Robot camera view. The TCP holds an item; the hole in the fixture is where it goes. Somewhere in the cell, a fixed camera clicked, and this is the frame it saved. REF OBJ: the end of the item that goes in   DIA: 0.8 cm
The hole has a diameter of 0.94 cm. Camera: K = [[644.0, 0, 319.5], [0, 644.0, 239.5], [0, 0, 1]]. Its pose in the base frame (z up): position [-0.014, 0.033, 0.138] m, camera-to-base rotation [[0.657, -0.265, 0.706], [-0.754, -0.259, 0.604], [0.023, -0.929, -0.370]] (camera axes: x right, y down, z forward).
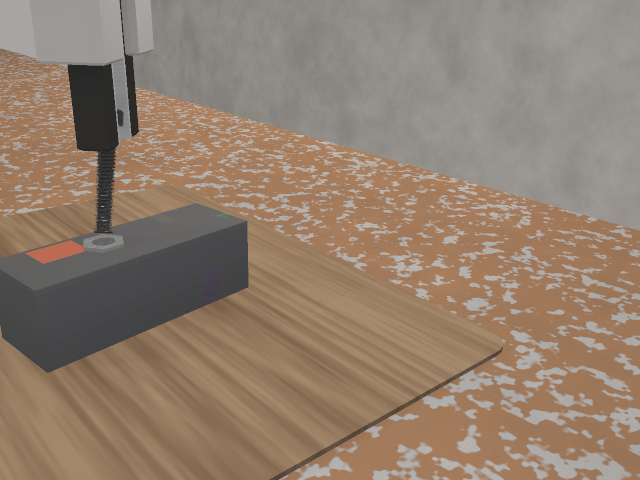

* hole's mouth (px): (103, 241)
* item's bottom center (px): (103, 233)
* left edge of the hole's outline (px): (91, 242)
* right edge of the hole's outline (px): (115, 240)
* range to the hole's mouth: 28.4 cm
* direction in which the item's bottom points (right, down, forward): [-0.04, 1.00, 0.01]
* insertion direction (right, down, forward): [-0.02, 0.93, 0.37]
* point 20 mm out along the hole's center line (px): (98, 195)
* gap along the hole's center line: 3.4 mm
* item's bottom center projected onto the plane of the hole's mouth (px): (104, 240)

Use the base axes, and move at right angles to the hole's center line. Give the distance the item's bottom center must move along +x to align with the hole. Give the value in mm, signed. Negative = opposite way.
-0.6

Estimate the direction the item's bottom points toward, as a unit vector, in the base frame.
[-0.29, -0.22, -0.93]

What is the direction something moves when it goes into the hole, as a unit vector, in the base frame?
[0.00, 0.00, -1.00]

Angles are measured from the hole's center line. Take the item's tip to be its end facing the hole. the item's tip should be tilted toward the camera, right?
no

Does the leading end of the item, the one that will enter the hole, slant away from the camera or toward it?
toward

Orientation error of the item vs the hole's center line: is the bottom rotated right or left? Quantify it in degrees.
left, 8.1°

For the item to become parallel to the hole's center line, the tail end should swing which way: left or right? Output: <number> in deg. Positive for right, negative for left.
-8.1

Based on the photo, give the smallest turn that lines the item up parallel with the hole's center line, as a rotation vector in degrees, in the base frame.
[13, -17, 0]

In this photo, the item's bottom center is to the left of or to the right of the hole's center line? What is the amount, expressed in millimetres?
right, 0.3 mm
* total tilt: 21.1°
